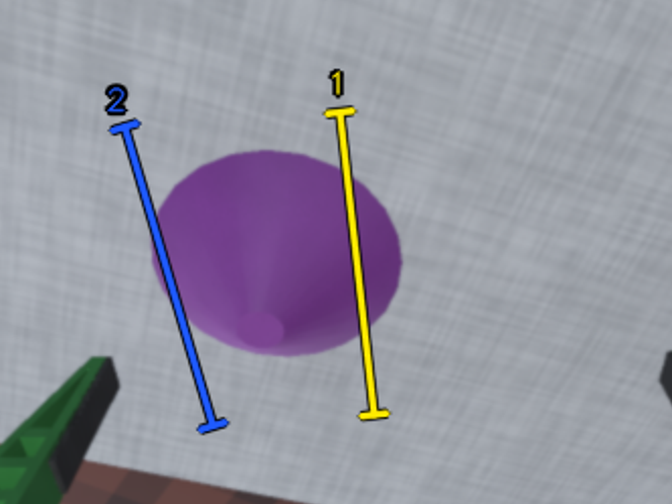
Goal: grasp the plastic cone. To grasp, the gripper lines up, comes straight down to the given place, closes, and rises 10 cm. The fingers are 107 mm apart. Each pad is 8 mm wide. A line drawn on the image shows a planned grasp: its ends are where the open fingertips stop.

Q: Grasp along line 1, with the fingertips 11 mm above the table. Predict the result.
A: It slips out as the fingers close.
